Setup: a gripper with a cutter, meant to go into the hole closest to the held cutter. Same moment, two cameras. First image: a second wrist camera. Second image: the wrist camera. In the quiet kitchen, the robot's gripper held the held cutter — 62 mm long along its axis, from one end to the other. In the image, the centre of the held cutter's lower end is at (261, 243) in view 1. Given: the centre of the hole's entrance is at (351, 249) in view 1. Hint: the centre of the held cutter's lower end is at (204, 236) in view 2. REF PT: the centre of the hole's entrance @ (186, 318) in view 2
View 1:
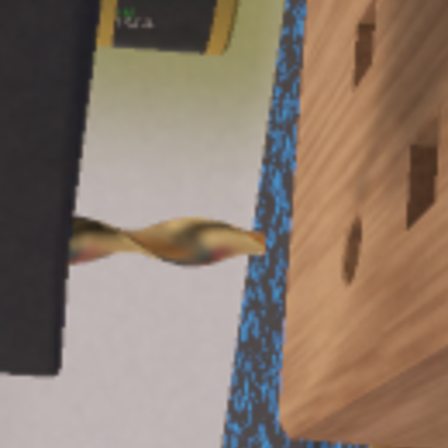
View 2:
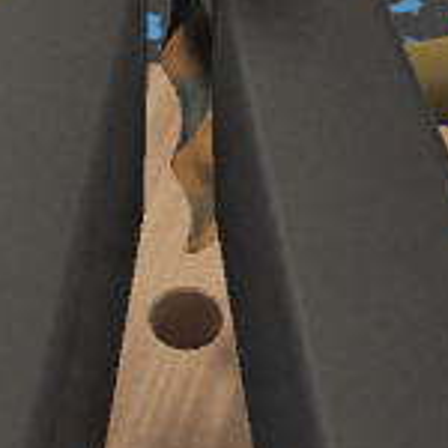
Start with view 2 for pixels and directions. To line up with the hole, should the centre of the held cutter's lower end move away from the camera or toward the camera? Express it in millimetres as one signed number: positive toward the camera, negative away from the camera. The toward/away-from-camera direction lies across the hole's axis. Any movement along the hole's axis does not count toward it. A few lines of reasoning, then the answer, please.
View 2: leading end at (204, 236), hole at (186, 318)
View 1: leading end at (261, 243), hole at (351, 249)
Let g be the gap along the axis, d the offset away from view 2's camera, and s the offset to the right in view 2
s ≈ 1.5 mm
In view 2 it looks 6.9 mm out along the axis: 0.61 g + 0.79 d - 0.01 s = 6.9
In view 1 it looks 8.6 mm out along the axis: 0.97 g + 0.19 d + 0.12 s = 8.6
Solving: g = 8.2 mm, d = 2.4 mm
Answer: 2.4
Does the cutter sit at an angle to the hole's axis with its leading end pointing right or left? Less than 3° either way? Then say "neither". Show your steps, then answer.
Leading end at (204, 236)
20 mm back along its center line: (190, 69)
If it were straight, that would be at (207, 71)
The difference has a component of 16.8 px left
At about 12.53 px/mm, that's 16.8 / 12.53 = 1.3 mm
Its tail end leans asin(1.3 / 20) = 4° that way, so its leading end points right
Answer: Right
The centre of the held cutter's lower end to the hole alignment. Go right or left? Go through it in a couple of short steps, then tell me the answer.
Leading end at (204, 236), hole at (186, 318)
Gap along the axis ≈ 8.1 mm
Pushed straight in, it lands at (203, 295)
Its miss has a component of 16.7 px right
Scale that way ≈ 11.1 px/mm
Offset = 16.7 / 11.1 = 1.5 mm
Answer: Left
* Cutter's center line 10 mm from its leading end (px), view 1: (158, 241)
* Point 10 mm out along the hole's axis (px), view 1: (246, 240)
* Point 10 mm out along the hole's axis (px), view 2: (187, 244)
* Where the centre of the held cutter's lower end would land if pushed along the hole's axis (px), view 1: (344, 249)
